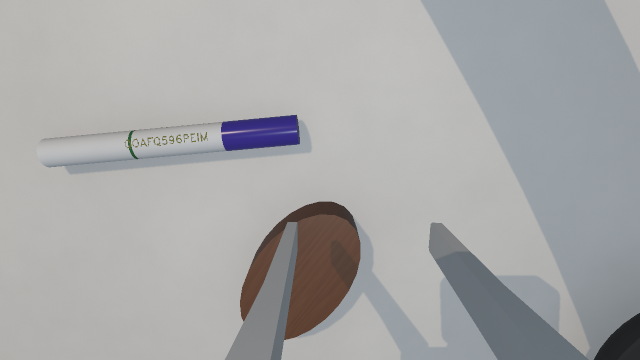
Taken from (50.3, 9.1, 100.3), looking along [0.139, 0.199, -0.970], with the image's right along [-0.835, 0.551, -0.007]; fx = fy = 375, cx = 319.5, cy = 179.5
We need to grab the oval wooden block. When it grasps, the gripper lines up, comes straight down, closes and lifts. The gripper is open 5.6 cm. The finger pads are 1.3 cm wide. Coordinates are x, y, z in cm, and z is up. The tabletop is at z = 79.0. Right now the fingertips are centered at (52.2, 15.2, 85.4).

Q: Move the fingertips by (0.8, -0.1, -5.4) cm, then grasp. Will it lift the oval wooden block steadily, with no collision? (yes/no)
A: no
